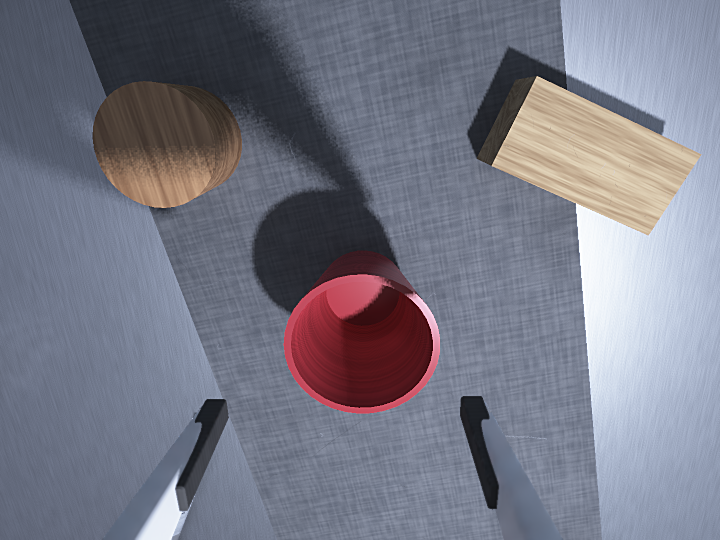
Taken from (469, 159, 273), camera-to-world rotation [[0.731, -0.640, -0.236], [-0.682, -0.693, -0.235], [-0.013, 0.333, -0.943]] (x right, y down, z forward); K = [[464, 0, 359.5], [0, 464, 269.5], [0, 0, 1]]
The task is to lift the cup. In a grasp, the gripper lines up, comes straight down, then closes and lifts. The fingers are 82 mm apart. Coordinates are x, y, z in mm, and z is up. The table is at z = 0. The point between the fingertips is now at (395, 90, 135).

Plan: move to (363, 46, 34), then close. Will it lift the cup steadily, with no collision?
No.

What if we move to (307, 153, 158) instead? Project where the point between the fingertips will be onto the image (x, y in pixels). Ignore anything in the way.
(3, 487)

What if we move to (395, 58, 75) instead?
(394, 373)

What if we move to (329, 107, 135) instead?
(185, 479)

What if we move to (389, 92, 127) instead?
(329, 401)
